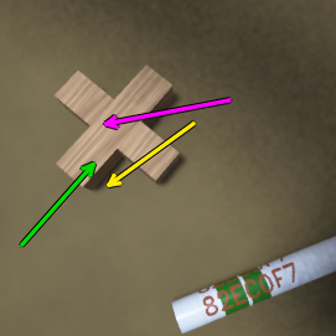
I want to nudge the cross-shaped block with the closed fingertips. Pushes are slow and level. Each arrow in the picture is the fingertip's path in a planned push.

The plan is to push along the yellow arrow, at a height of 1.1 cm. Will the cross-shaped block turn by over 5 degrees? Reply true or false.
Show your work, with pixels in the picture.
The push goes from (193, 123) to (109, 185).
In the picture, it goes mostly left.
The center of mass is at (118, 129).
The push's line passes below the center of mass.
Pushing left, below the center of mass, turns it clockwise.
Answer: true
